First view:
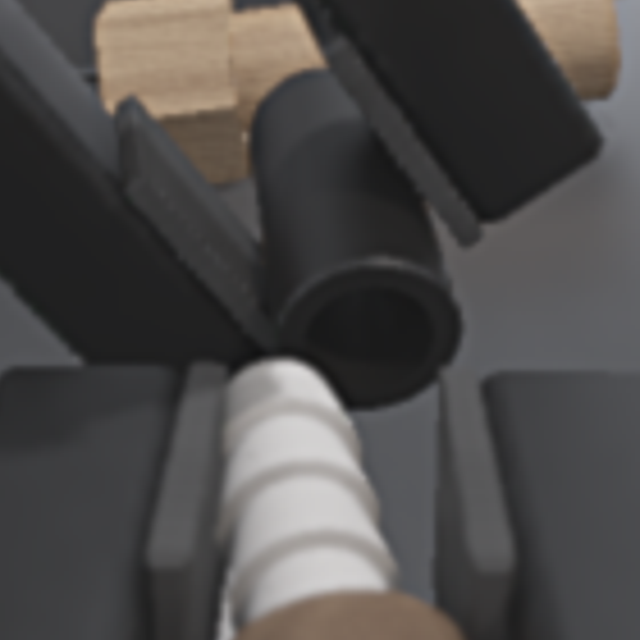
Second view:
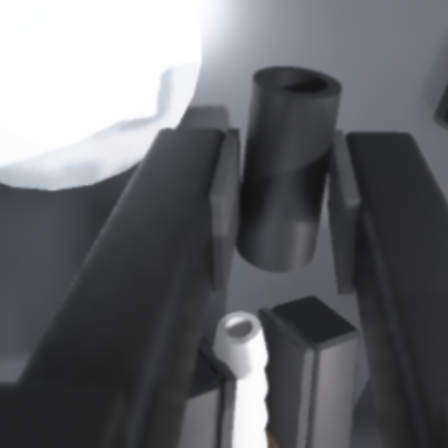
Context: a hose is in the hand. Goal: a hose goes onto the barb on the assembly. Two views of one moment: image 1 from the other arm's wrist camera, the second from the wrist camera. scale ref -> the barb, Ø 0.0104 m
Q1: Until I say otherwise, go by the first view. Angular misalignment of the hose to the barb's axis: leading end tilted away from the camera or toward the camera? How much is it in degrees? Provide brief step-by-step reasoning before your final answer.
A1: Leading end at [369, 340]
30 mm back along its center line: [330, 154]
If it were straight, that would be at [315, 191]
The difference has a component of 32.0 px toward the camera
At about 8.92 px/mm, that's 32.0 / 8.92 = 3.6 mm
Its back end leans asin(3.6 / 30) = 7° that way, so its leading end points away from the camera
=> 7° away

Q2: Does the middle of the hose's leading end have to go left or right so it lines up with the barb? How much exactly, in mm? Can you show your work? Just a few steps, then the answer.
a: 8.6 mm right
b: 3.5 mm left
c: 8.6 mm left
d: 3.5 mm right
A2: Leading end at [369, 340], barb at [274, 411]
Gap along the axis ≈ 12.7 mm
Pushed straight on, it lands at [401, 427]
Its miss has a component of 117.5 px right
Scale that way ≈ 13.69 px/mm
Offset = 117.5 / 13.69 = 8.6 mm
=> c

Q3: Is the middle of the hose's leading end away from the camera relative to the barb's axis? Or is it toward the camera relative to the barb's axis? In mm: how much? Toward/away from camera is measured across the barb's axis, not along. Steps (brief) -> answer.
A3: The first view: leading end at [369, 340], barb at [274, 411]
The second view: leading end at [274, 244], barb at [238, 327]
Let g be the gap along the axis, d the offset away from the first view's camera, and s the offset to the right in the first view
s ≈ 8.6 mm
In the first view it looks 3.8 mm out along the axis: 0.56 g - 0.83 d + 0.06 s = 3.8
In the second view it looks 13.9 mm out along the axis: 0.75 g + 0.64 d + 0.16 s = 13.9
Solving: g = 12.7 mm, d = 4.6 mm
=> 4.6 mm away

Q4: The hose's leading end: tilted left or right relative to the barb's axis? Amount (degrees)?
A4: 5° left
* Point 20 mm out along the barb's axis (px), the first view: [245, 281]
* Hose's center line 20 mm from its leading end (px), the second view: [287, 154]
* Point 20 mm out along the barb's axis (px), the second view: [237, 231]
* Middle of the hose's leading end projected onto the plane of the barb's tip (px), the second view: [274, 301]

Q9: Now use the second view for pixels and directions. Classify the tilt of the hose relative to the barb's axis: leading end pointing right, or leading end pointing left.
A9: Left
